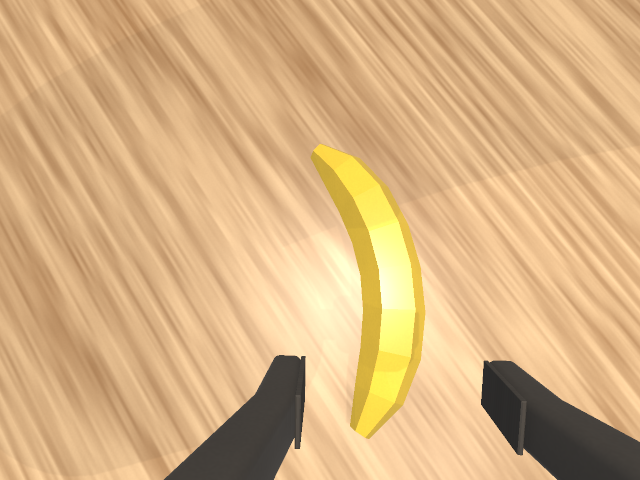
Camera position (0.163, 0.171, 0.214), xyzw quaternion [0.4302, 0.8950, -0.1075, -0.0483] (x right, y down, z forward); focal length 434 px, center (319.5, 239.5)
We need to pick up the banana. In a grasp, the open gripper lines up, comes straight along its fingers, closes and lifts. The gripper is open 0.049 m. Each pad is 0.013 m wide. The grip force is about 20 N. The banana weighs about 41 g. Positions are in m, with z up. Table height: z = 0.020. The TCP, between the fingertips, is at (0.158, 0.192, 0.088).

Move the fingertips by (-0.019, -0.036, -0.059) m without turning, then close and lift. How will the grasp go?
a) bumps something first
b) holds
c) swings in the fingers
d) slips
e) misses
a

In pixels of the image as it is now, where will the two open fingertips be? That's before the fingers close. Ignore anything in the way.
(274, 277) and (388, 279)

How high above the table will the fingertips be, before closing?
0.008 m

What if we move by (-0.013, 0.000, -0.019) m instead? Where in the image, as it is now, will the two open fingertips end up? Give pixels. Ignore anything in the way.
(333, 340) and (484, 344)

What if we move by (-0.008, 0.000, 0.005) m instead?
(322, 356) and (505, 361)

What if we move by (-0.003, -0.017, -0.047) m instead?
(280, 333) and (406, 336)

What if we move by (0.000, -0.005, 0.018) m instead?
(288, 371) and (492, 376)

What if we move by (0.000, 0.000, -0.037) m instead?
(309, 370) and (445, 373)

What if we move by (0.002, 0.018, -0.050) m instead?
(344, 402) and (472, 406)
